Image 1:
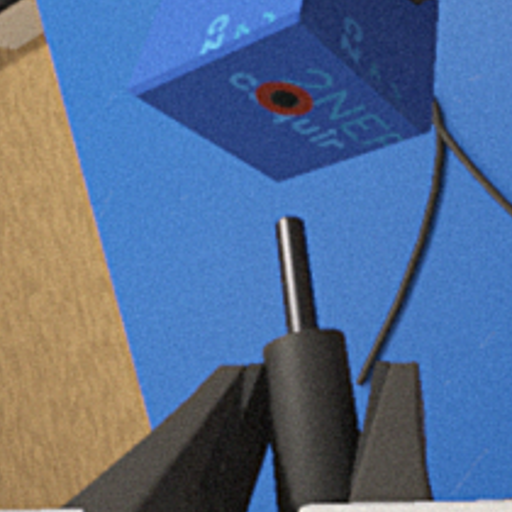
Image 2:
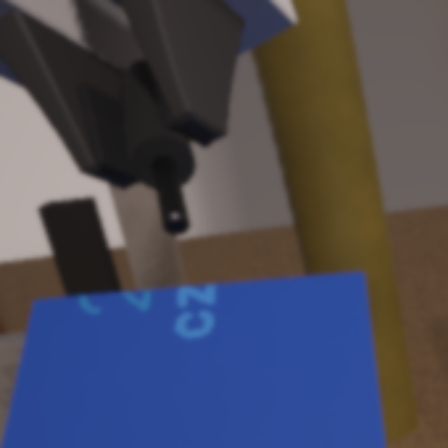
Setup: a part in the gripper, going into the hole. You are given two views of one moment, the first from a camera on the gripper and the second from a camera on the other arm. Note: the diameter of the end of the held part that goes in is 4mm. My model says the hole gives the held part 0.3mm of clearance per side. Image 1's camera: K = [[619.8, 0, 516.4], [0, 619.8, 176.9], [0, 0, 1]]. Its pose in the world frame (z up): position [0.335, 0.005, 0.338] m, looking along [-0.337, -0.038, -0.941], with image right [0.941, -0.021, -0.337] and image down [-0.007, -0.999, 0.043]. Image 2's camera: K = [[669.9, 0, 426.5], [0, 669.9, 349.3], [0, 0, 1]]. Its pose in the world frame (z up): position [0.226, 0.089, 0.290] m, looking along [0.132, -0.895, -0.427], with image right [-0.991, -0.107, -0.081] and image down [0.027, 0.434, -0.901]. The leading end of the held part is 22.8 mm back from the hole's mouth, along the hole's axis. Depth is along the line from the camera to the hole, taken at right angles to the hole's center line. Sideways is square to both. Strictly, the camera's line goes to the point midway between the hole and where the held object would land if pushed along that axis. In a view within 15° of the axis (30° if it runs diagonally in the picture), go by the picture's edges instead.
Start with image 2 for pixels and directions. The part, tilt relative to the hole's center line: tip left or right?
Right
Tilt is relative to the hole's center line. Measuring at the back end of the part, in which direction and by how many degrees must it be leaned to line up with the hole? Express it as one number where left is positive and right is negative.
-9°
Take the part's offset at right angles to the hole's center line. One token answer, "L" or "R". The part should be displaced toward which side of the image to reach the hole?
R
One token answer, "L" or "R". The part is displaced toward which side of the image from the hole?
L
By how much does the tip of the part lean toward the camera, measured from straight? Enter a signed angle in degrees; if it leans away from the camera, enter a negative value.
12°
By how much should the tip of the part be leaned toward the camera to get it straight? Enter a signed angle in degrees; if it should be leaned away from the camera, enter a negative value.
-12°
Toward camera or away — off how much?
2.6 mm away from the camera.
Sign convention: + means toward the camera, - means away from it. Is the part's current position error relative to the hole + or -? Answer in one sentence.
The error is -.
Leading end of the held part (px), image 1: (289, 220)
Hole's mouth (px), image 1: (284, 99)
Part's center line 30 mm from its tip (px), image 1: (316, 440)
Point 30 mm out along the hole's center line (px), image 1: (246, 271)
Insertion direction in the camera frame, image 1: [-0.02, -0.85, 0.52]
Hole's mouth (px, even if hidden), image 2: (202, 344)
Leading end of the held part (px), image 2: (177, 227)
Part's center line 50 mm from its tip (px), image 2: (146, 79)
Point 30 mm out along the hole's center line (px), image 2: (210, 184)
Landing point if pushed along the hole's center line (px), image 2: (166, 354)
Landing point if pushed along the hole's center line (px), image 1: (313, 94)
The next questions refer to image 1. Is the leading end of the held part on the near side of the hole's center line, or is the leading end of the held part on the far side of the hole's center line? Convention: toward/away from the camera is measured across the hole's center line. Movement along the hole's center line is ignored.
Near side
